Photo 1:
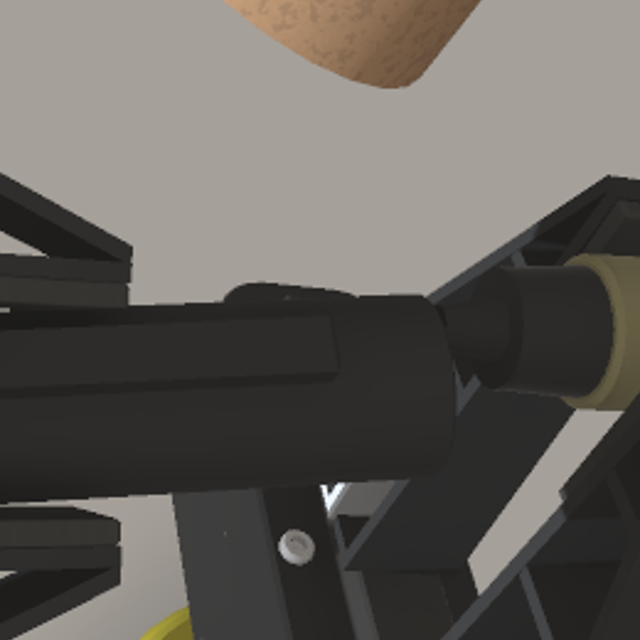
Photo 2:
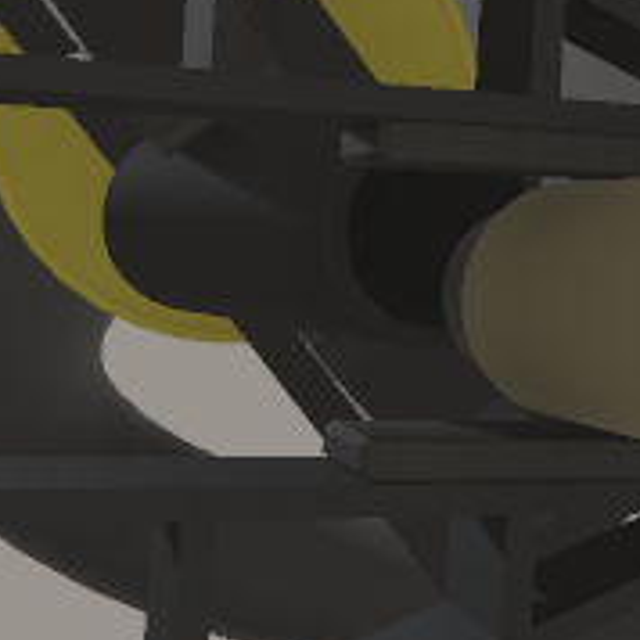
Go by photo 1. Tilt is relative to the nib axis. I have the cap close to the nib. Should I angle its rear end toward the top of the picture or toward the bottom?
Top
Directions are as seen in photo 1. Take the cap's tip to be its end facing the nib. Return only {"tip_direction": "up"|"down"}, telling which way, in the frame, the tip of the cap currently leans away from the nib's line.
{"tip_direction": "up"}
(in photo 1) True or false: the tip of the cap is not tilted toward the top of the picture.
False
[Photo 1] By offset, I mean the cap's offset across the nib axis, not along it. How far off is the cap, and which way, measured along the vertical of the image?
5.8 mm toward the bottom
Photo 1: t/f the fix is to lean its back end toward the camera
true
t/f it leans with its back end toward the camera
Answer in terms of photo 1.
false
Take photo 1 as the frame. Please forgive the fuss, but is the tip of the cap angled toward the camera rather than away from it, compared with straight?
Yes
